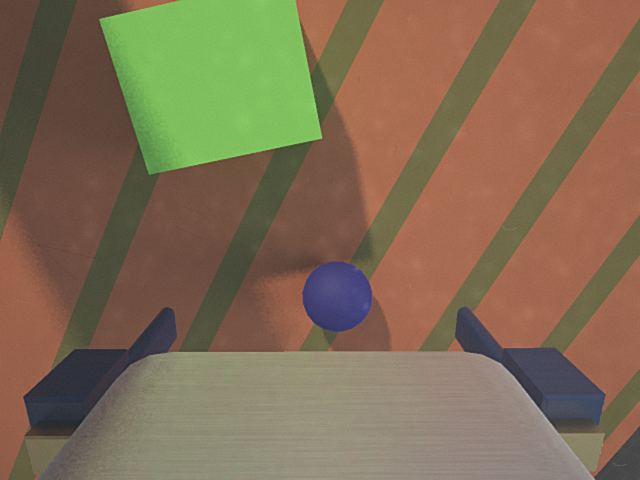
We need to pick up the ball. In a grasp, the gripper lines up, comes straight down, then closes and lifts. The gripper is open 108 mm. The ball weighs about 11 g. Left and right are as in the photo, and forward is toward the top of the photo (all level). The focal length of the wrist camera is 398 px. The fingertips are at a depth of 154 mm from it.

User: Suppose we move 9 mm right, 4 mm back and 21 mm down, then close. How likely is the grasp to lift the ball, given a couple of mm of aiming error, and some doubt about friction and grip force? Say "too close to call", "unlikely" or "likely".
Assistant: unlikely
